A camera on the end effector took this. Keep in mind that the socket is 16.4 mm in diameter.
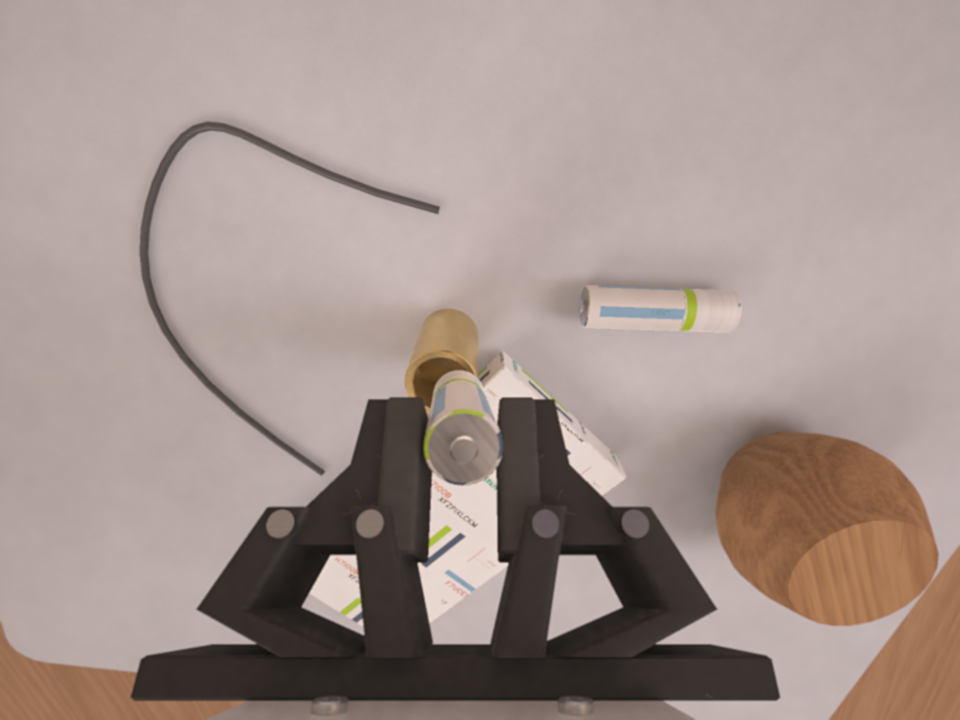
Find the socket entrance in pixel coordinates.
(441, 384)
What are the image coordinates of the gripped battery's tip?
(458, 395)
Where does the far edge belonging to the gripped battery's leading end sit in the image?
(455, 419)
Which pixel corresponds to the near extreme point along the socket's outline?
(444, 358)
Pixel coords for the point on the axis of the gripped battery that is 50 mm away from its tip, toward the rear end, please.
(463, 448)
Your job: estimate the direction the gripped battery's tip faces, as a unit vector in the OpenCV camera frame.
[-0.06, -0.12, 0.99]
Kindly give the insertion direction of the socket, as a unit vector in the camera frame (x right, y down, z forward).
[0.00, -0.40, 0.92]
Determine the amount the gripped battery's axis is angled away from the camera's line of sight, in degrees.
11.1°
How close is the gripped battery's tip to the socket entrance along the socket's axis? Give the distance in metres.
0.004 m
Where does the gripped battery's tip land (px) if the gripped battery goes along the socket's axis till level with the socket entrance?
(459, 388)
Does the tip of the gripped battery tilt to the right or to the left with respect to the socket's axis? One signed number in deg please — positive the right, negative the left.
-1.3
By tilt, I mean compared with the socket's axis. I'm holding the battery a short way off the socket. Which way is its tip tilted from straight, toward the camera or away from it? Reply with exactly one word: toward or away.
away
